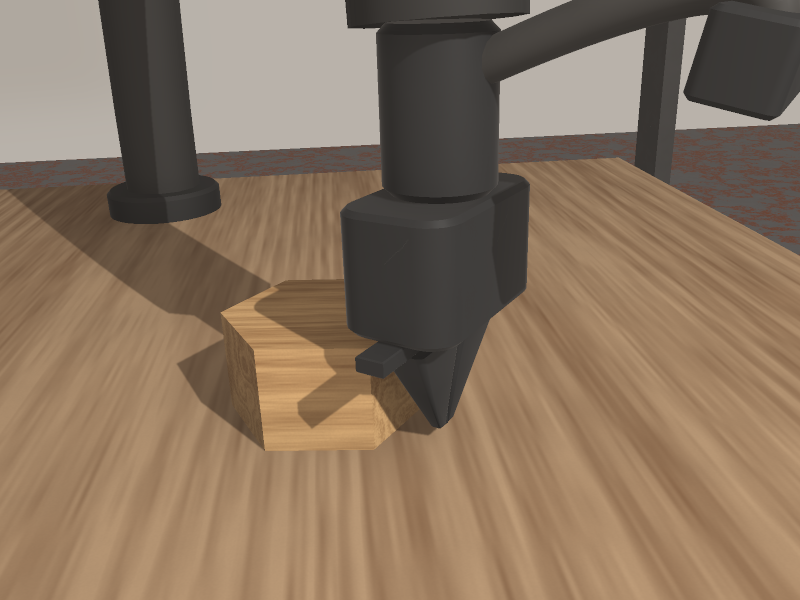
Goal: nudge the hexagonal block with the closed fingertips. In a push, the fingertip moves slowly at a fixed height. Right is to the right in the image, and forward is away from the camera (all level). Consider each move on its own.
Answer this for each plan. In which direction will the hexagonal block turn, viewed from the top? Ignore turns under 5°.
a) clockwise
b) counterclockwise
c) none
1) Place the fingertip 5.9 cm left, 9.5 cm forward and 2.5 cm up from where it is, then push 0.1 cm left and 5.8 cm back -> b
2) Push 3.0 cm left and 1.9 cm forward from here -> c
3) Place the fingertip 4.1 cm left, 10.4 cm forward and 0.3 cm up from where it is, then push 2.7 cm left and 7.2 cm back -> b
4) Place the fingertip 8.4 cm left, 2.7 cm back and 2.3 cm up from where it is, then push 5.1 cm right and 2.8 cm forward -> b
